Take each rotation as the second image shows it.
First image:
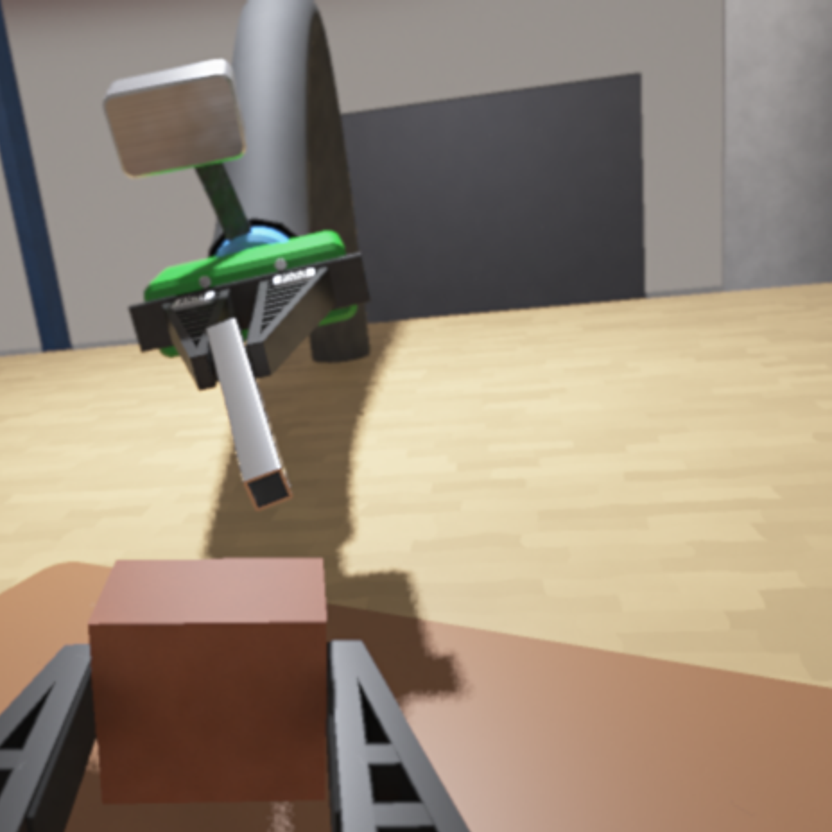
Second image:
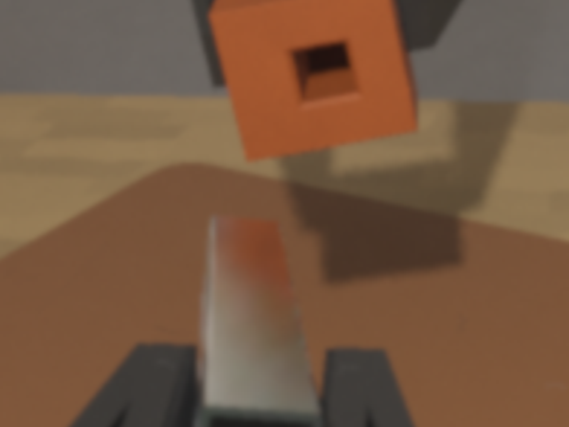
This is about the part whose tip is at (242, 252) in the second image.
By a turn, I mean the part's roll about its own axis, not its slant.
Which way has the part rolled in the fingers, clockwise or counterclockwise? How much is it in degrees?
5° clockwise
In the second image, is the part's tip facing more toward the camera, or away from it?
Away
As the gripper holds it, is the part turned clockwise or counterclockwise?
Clockwise
